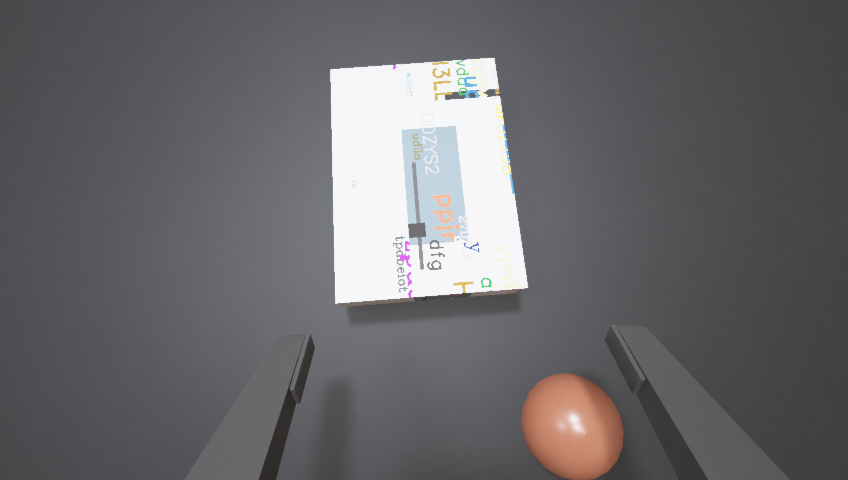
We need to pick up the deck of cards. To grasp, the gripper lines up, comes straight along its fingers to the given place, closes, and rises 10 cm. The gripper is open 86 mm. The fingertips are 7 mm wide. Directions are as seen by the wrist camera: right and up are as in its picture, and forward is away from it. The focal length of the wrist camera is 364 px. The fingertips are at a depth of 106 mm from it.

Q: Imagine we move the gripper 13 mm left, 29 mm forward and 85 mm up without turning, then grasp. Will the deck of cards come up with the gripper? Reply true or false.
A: false

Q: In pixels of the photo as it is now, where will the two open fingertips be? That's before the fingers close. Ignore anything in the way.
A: (303, 89) and (534, 83)
